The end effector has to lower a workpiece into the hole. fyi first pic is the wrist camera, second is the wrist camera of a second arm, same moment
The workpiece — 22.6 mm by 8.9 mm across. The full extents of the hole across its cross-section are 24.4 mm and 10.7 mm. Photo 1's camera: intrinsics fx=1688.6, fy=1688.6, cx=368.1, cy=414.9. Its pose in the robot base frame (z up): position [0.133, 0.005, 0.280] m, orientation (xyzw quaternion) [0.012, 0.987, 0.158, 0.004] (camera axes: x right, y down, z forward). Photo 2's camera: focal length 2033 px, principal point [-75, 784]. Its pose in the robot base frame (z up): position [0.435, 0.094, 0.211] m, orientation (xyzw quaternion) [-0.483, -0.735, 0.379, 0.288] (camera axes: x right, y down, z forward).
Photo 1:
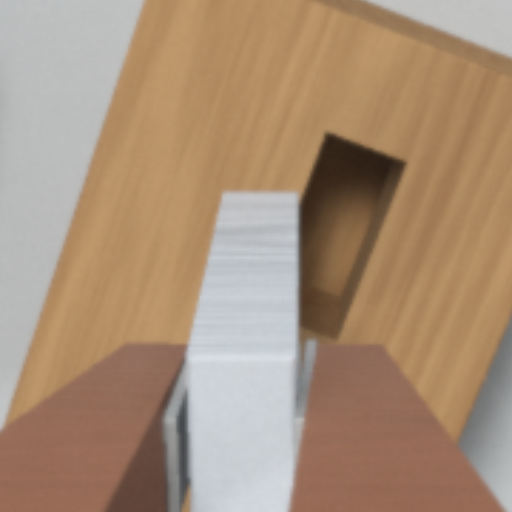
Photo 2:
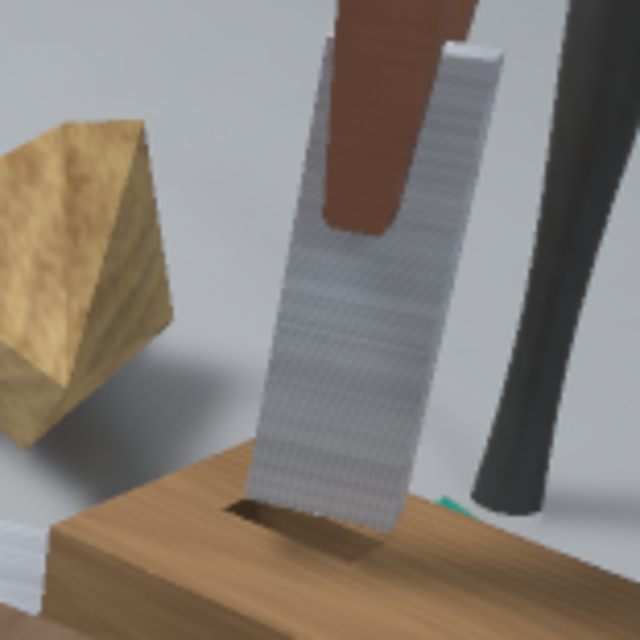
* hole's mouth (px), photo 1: [332, 237]
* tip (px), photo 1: [262, 284]
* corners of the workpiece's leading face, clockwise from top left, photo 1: [223, 191], [297, 191], [299, 373], [227, 373]
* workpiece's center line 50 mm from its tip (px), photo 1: [249, 417]
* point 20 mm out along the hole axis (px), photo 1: [327, 275]
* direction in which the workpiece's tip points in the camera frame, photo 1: [-0.04, -0.32, 0.95]
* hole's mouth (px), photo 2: [303, 526]
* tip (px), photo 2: [323, 506]
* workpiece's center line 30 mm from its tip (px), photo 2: [362, 314]
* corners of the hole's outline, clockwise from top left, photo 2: [220, 509], [260, 491], [387, 543], [348, 563]
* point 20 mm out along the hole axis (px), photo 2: [324, 407]
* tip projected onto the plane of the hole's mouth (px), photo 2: [315, 552]
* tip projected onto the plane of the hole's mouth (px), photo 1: [266, 269]
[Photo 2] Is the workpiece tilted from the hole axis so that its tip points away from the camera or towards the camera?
towards
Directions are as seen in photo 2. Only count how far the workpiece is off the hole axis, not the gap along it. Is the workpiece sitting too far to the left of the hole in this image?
No
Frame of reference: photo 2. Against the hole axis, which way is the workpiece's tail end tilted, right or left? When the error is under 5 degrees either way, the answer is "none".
none
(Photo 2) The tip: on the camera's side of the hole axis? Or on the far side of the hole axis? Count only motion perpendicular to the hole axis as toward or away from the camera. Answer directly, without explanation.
camera's side
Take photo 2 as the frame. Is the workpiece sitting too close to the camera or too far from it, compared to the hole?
Too close
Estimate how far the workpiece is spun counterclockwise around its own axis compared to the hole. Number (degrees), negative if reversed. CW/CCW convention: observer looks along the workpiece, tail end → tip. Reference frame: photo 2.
21
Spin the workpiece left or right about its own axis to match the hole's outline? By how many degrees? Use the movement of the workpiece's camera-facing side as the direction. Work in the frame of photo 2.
left, 21 degrees
